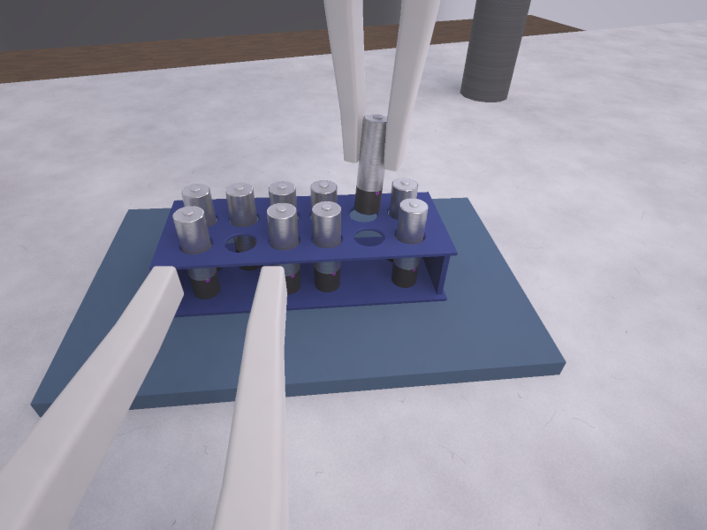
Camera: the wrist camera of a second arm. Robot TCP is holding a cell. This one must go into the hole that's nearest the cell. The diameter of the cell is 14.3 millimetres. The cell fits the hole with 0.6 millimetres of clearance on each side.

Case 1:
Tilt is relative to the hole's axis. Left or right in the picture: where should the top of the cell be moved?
Left
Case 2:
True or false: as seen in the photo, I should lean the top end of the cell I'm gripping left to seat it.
True
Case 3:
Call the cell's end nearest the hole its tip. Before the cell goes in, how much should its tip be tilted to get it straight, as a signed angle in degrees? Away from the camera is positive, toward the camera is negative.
+6°
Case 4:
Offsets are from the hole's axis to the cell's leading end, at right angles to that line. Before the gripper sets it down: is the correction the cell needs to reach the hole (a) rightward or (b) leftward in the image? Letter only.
b
